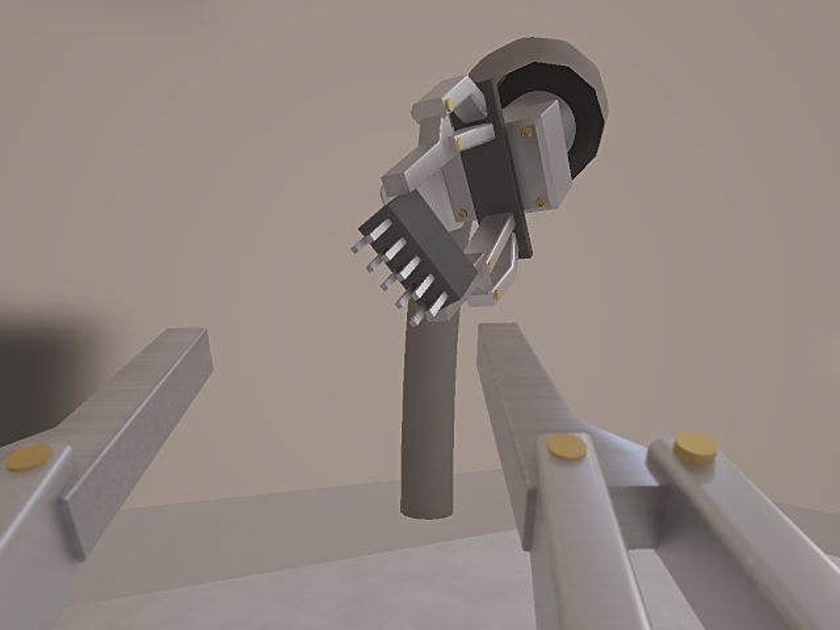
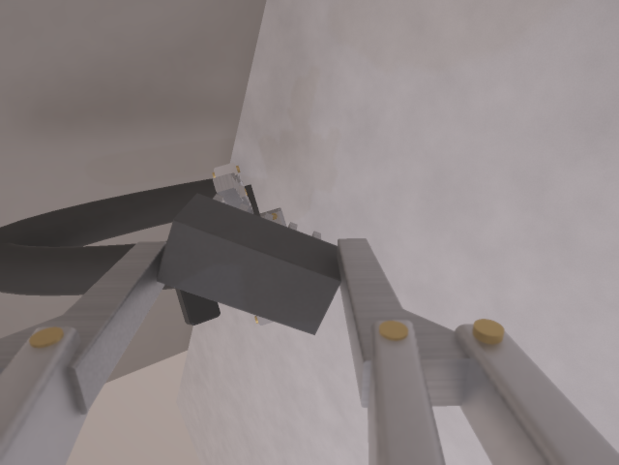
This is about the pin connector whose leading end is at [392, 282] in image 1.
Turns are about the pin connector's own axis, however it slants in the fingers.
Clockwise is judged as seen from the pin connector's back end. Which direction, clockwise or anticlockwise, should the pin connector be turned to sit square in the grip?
Anticlockwise
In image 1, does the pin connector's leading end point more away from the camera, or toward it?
Toward
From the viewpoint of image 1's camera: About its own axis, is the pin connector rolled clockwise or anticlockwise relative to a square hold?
Anticlockwise
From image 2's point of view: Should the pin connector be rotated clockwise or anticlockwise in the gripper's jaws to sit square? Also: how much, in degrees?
Anticlockwise, 22.5 deg
